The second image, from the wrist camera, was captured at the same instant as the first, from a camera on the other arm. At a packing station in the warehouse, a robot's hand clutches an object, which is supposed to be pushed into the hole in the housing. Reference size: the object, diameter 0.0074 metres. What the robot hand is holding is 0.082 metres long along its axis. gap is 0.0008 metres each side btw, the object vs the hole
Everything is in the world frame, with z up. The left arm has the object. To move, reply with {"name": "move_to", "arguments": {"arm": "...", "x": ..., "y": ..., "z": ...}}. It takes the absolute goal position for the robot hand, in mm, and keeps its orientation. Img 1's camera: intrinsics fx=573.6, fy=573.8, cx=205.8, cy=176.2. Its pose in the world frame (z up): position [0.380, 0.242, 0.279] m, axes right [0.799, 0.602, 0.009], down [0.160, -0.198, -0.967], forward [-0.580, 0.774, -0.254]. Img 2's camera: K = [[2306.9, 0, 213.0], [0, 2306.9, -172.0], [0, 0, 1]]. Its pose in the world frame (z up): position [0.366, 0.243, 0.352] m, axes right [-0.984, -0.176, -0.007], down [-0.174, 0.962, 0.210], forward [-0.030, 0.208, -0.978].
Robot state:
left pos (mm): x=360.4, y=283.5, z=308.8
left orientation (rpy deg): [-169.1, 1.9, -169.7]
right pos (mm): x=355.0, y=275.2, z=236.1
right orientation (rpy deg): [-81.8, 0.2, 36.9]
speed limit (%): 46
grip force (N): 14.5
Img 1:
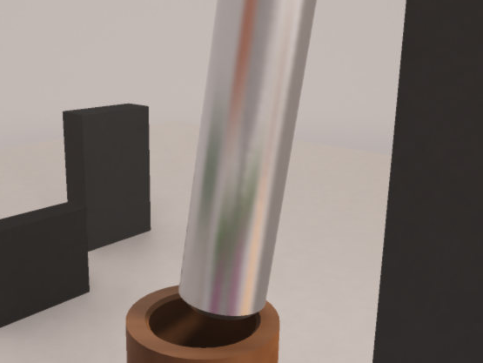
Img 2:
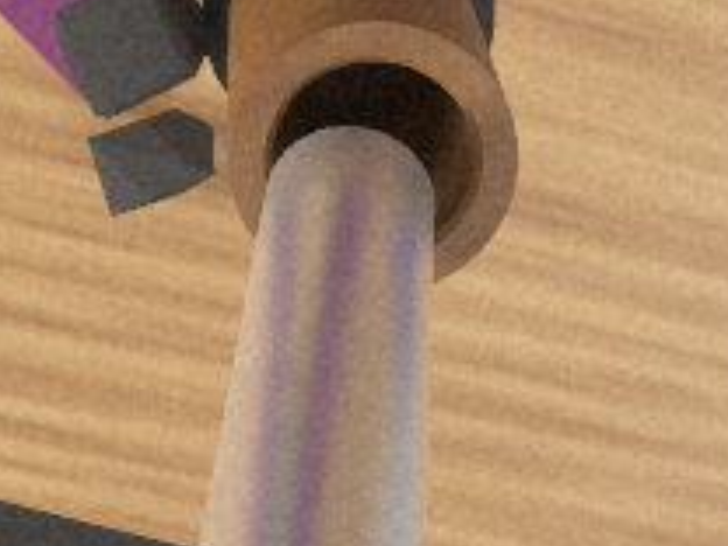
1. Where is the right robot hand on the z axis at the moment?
236.1
